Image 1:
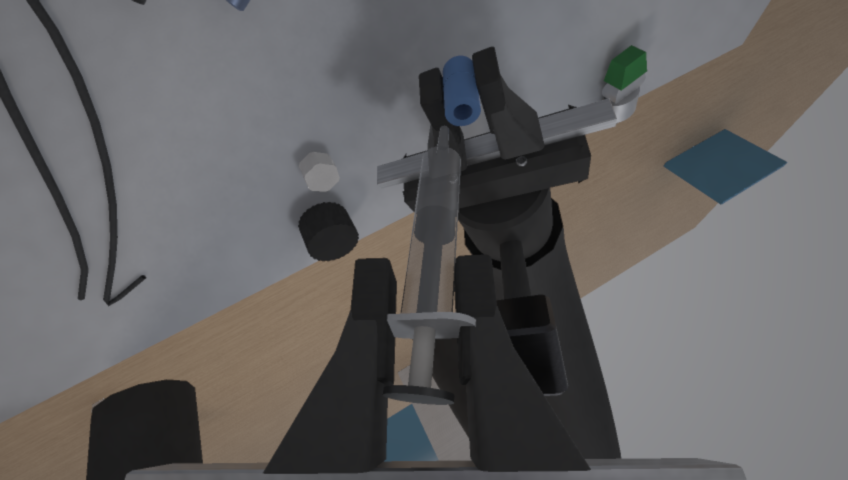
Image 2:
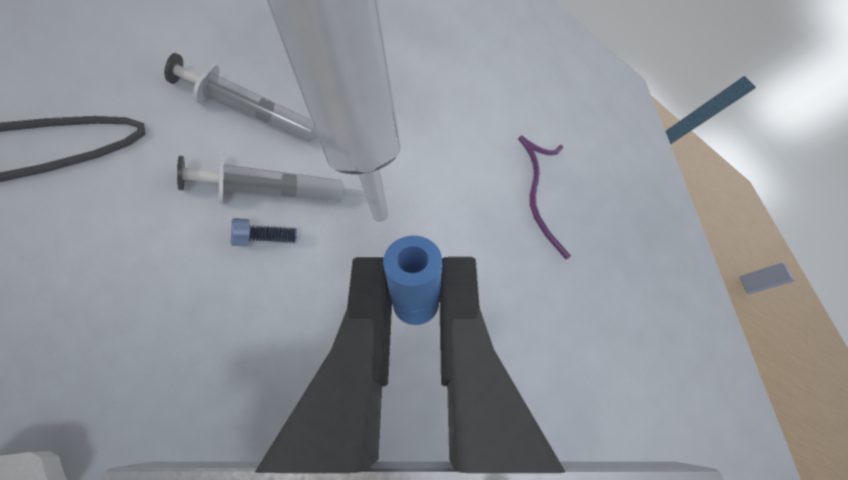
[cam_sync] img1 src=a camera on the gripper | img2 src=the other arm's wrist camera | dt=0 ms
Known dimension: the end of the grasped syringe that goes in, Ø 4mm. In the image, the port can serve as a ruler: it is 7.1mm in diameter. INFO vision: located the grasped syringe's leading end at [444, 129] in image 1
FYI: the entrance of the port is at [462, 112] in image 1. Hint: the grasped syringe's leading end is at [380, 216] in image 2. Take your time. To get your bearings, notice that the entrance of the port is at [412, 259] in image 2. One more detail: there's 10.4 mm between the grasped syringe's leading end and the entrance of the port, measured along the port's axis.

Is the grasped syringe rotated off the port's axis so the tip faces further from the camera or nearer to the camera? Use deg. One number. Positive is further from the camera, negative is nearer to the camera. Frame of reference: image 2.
-6.6
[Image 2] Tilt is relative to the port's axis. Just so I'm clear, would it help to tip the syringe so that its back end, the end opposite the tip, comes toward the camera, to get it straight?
Yes
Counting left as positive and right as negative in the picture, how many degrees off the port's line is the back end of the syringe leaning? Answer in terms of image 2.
3.4°
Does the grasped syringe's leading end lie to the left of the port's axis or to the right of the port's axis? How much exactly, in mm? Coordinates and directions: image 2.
Left, 5.5 mm
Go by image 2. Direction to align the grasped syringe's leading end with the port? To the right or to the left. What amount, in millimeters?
Right, 5.5 mm
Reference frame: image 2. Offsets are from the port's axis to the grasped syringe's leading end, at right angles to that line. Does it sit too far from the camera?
Yes.
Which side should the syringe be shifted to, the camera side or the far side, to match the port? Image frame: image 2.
The camera side, 4.9 mm.
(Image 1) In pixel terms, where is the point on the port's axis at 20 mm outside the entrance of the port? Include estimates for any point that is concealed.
[466, 152]
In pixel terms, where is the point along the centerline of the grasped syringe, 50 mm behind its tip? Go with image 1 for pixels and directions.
[432, 251]
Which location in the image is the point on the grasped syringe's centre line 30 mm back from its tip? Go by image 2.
[339, 59]
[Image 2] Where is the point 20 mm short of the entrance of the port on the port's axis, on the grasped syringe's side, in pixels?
[408, 199]
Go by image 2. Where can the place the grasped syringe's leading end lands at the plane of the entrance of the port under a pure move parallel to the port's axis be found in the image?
[386, 244]
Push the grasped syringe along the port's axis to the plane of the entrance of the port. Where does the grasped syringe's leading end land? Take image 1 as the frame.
[443, 109]
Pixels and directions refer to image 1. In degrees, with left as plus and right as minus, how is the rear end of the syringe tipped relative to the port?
+5.7°
